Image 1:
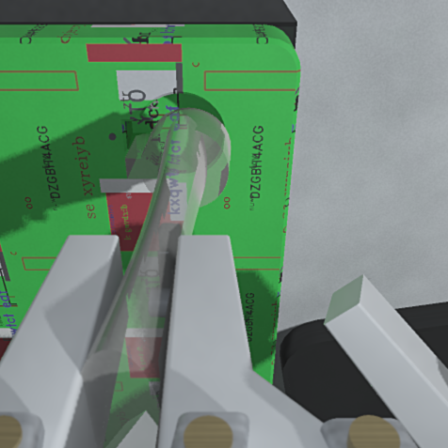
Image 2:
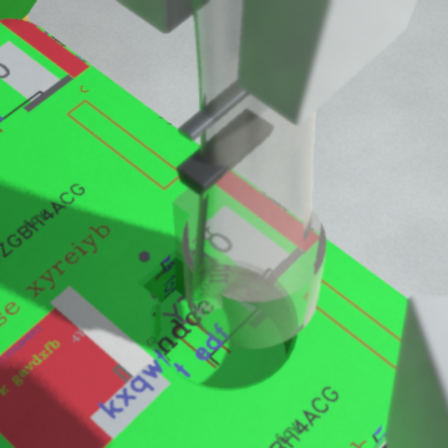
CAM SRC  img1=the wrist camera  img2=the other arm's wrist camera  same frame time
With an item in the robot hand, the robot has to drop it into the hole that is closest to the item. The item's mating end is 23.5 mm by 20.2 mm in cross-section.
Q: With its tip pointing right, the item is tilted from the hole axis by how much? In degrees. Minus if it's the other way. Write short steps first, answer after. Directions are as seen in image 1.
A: Tip at (191, 143)
50 mm back along its center line: (161, 260)
If it were straight, that would be at (180, 261)
The difference has a component of 18.9 px left
At about 5.87 px/mm, that's 18.9 / 5.87 = 3.2 mm
Its tail end leans asin(3.2 / 50) = 4° that way, so its tip points right
So: 4
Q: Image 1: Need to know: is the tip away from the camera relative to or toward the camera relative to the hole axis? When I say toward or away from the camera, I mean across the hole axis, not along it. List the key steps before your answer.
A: Image 1: tip at (191, 143), hole at (180, 136)
Image 2: tip at (251, 298), hole at (223, 322)
Let g be the gap along the axis, d the offset away from image 1's camera, and s the offset to the right in image 1
s ≈ 2.9 mm
In image 1 it looks 1.3 mm out along the axis: 0.39 g + 0.92 d - 0.02 s = 1.3
In image 2 it looks 4.1 mm out along the axis: 0.47 g - 0.63 d - 0.62 s = 4.1
Solving: g = 9.3 mm, d = -2.5 mm
So: Toward
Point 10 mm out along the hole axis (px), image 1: (178, 151)
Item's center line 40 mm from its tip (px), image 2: (260, 117)
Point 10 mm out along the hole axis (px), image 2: (226, 292)
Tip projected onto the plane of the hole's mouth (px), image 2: (246, 326)
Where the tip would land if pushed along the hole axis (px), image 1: (192, 129)
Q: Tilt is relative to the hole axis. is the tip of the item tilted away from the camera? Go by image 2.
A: no
